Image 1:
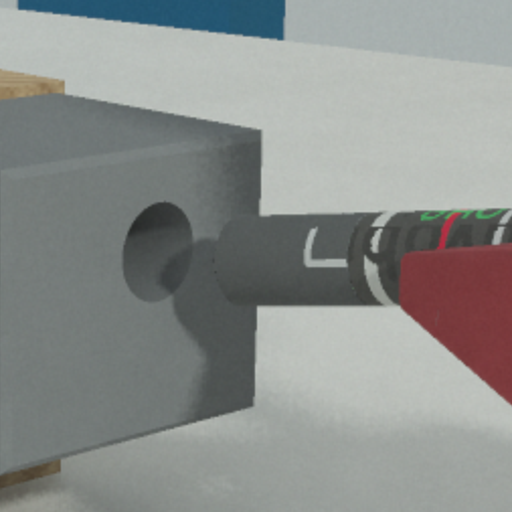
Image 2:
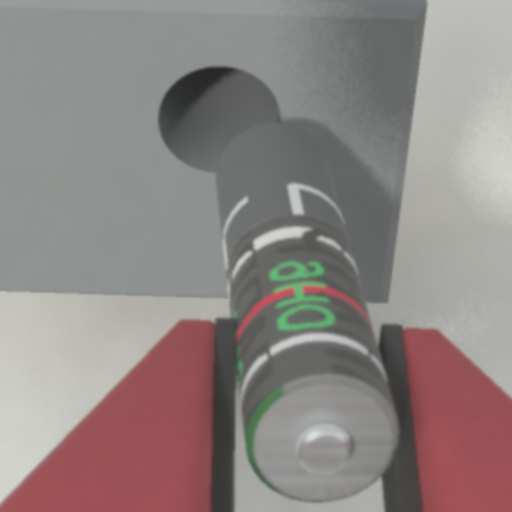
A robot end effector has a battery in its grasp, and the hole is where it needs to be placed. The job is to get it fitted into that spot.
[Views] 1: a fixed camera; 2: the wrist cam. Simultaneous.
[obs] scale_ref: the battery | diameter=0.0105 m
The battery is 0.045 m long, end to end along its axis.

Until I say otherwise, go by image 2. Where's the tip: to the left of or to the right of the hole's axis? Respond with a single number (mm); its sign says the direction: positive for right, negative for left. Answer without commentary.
5.0

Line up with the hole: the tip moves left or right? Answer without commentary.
Left

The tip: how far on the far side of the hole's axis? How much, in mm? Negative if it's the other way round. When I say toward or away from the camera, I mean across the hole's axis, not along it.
0.5

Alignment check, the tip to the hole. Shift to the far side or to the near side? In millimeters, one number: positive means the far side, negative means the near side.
-0.5

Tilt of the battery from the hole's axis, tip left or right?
Left

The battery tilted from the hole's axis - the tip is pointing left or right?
Left

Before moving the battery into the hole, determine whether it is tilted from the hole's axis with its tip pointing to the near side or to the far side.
Far side
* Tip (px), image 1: (240, 261)
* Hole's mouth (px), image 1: (158, 252)
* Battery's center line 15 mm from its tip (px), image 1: (344, 259)
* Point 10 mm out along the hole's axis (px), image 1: (221, 266)
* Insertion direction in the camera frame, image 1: [-0.76, -0.19, 0.62]
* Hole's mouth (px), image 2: (219, 121)
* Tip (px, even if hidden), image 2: (272, 175)
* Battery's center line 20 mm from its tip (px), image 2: (291, 277)
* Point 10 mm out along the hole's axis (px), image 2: (217, 180)
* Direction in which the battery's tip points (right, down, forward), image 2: [-0.04, -0.55, 0.83]
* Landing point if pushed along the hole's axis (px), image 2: (271, 126)
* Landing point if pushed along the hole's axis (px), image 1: (187, 249)
